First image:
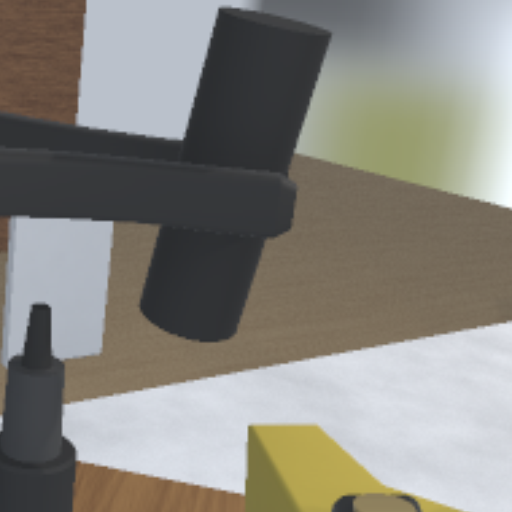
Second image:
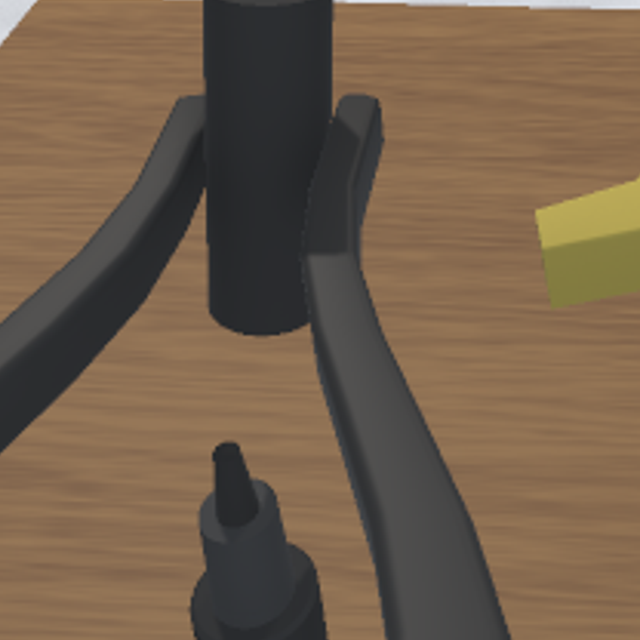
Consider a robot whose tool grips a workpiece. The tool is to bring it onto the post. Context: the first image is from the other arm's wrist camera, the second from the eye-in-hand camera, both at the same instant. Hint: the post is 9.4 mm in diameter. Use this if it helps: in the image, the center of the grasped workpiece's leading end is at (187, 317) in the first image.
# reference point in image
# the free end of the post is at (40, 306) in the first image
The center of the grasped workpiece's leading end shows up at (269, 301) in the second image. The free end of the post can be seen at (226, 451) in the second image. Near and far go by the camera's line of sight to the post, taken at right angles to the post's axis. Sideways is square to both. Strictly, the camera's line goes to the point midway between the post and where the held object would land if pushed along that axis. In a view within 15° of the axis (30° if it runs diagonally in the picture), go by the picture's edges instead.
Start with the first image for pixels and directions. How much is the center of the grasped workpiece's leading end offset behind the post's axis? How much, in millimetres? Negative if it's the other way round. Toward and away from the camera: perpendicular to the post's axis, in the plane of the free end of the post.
-2
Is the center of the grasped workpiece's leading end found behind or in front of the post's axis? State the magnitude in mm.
2 mm in front
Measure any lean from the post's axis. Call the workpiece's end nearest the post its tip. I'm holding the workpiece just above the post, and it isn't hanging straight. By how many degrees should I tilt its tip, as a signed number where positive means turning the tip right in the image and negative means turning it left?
8°
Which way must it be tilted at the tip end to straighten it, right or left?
right
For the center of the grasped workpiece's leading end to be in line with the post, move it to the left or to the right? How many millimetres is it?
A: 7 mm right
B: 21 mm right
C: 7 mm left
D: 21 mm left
D
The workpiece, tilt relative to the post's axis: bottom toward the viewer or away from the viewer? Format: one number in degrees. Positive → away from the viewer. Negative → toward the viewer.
6
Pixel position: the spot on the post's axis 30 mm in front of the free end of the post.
(56, 100)
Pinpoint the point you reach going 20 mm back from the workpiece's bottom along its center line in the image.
(226, 185)
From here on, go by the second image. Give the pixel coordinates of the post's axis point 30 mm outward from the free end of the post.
(183, 235)
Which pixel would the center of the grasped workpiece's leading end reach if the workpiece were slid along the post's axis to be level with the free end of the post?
(270, 309)
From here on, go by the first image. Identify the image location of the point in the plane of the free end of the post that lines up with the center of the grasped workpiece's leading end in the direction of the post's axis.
(186, 326)
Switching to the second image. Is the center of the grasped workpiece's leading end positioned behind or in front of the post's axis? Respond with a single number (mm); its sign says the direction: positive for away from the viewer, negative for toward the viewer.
20
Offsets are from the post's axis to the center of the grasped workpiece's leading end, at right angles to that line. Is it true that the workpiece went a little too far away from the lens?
Yes
